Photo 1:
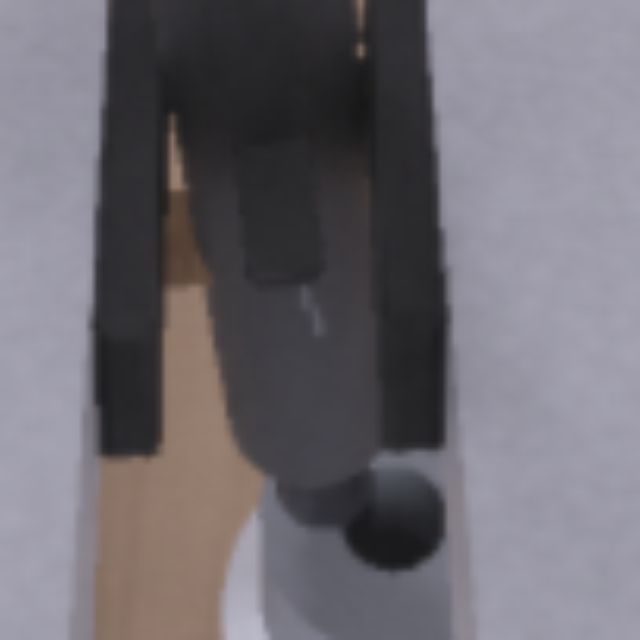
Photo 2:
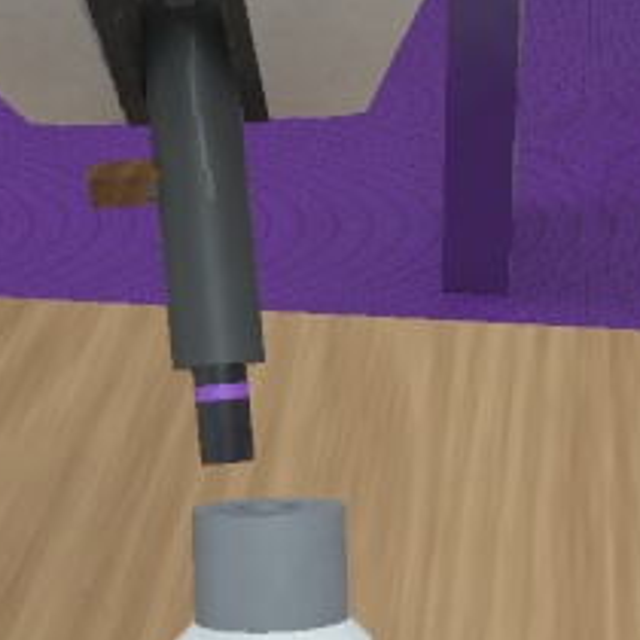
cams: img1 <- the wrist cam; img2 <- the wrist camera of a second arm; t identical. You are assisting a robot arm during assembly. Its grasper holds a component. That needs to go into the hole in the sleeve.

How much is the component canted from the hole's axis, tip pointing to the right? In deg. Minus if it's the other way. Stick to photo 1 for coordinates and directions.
4

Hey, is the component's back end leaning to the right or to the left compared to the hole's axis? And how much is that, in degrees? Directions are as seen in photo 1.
Left, 4 deg

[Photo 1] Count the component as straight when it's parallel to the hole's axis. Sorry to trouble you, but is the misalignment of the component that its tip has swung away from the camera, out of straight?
No

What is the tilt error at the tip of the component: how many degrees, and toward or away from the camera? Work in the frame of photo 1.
3° toward the camera
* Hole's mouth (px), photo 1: (393,517)
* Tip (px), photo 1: (325,485)
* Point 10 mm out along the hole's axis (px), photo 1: (399,413)
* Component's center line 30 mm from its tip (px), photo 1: (263,66)
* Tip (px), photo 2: (228,463)
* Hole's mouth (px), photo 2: (268,506)
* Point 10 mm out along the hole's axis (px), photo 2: (264,360)
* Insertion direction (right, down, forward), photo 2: [0.03, 1.00, 0.02]
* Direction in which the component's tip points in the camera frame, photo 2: [0.10, 0.99, -0.05]
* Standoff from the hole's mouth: 3.0 mm
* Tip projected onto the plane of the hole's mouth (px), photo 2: (229,507)
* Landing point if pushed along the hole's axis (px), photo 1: (324,515)

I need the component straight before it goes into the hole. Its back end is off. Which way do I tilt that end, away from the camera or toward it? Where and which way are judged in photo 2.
Toward the camera.
